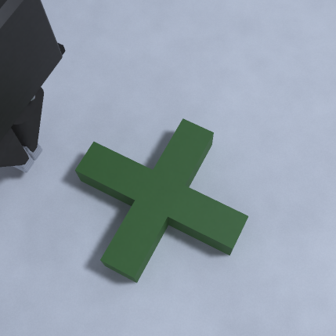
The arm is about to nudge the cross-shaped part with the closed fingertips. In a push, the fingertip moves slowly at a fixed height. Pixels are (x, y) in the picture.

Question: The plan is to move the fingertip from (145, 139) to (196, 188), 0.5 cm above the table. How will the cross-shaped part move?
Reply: It slides, and turns clockwise by about 30° (seen from above).
